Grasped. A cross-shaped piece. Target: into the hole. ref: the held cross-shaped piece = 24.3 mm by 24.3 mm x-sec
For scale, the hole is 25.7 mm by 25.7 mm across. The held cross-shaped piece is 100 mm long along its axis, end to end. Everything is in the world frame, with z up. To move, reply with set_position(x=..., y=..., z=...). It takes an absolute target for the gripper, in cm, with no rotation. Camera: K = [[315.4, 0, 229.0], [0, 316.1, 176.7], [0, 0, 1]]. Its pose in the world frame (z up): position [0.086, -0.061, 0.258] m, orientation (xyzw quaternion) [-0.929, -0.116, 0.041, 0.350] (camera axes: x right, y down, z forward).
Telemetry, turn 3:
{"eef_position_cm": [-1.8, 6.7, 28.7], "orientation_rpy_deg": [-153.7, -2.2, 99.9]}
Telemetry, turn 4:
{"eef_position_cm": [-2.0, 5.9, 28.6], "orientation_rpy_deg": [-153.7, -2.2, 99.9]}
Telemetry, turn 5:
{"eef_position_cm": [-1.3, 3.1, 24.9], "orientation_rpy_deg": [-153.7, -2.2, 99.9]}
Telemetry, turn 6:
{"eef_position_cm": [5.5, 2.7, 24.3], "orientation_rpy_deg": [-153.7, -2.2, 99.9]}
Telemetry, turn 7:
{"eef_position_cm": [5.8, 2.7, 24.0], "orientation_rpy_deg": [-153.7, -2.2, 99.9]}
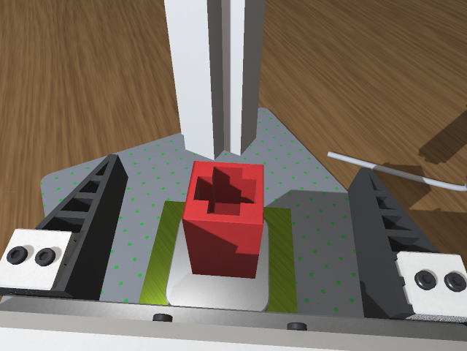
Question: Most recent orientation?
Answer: [-153.7, -2.2, 99.9]

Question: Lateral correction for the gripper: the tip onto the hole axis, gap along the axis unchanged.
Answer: set_position(x=6.1, y=2.6, z=24.0)
